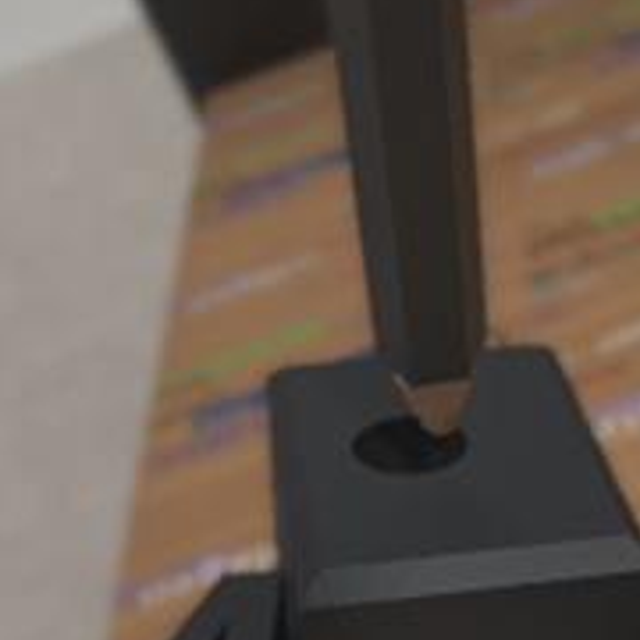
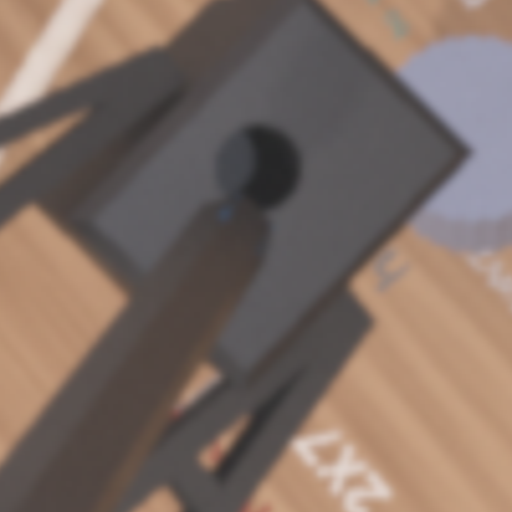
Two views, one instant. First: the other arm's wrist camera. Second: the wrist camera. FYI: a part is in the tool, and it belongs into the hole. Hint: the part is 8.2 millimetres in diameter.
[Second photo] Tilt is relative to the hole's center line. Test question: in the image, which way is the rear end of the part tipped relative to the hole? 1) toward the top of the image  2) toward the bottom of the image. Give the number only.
2
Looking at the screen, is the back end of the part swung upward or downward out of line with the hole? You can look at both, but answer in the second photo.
downward
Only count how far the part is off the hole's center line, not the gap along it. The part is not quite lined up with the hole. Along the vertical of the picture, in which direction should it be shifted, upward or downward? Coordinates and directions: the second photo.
Upward
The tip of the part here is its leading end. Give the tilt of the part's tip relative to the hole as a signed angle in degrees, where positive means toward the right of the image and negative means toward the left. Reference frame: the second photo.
+17.9°
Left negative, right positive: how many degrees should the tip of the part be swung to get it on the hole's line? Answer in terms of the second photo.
-17.9°
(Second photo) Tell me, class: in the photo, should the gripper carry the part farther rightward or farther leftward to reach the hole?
It should carry it farther rightward.
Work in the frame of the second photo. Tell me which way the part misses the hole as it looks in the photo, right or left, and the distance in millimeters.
Left, 1.2 millimeters
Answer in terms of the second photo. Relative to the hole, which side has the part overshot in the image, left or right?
Left
